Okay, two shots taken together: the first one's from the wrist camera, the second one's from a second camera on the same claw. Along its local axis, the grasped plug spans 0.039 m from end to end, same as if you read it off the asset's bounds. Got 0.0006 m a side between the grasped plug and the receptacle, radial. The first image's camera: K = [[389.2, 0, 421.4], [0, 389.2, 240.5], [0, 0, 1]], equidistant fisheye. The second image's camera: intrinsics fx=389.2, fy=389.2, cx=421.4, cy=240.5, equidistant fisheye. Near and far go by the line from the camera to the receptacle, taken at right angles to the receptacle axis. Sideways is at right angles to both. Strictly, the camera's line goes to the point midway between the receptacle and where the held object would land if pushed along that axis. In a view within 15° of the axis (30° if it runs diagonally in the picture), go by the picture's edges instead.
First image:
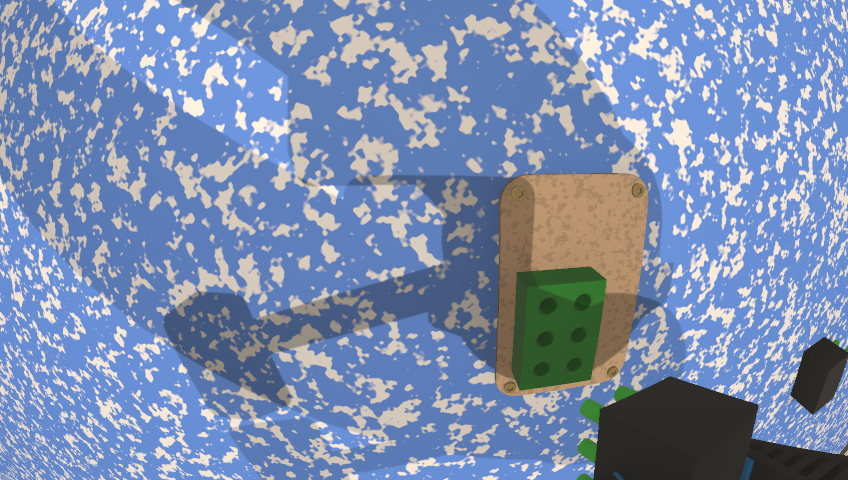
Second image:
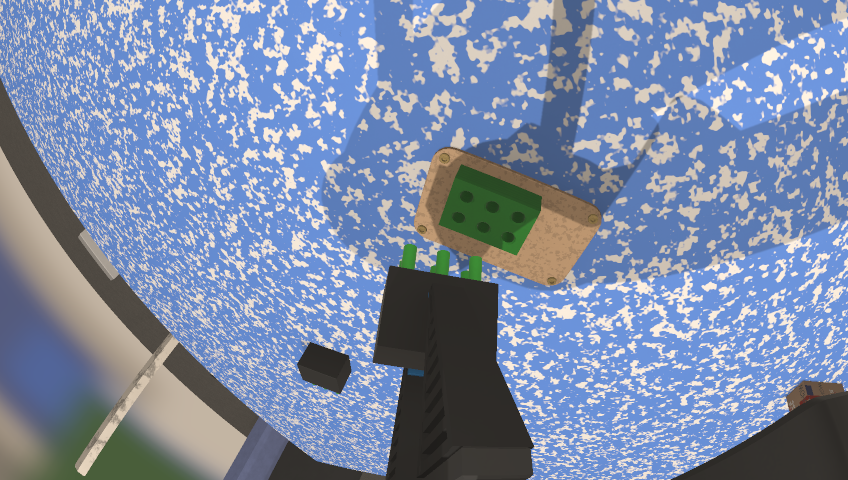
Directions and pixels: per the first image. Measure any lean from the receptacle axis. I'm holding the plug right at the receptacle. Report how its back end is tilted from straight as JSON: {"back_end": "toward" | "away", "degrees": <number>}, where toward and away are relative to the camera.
{"back_end": "toward", "degrees": 4}

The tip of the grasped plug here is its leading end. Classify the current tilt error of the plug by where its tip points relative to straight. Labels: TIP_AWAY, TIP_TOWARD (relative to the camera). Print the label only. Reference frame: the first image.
TIP_AWAY

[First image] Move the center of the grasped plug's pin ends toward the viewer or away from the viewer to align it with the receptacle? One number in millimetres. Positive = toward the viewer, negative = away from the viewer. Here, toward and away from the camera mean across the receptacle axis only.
+10.9

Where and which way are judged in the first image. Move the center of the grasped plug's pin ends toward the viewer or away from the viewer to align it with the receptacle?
Toward

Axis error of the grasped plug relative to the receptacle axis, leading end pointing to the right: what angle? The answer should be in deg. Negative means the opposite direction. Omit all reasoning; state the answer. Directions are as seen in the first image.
-21

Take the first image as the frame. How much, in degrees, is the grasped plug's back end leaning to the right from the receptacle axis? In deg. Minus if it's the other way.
+21
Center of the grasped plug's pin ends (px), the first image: x=601, y=438
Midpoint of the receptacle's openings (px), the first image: x=562, y=338
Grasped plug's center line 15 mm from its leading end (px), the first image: x=639, y=461
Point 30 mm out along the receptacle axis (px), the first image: x=600, y=393
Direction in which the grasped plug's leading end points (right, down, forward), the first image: [-0.29, -0.01, 0.96]
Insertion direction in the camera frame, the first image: [-0.03, -0.28, 0.96]
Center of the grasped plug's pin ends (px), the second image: x=440, y=261
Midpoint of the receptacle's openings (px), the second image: x=487, y=218
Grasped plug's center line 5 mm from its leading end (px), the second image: x=438, y=273
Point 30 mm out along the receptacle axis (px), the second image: x=474, y=263
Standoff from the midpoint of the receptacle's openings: 35.1 mm
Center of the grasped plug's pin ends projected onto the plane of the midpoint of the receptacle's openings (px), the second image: x=460, y=209
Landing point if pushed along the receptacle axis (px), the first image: x=560, y=369

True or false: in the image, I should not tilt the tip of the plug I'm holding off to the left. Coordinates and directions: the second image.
True

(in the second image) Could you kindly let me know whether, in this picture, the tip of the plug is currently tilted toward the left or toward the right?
The tip is tilted toward the left.
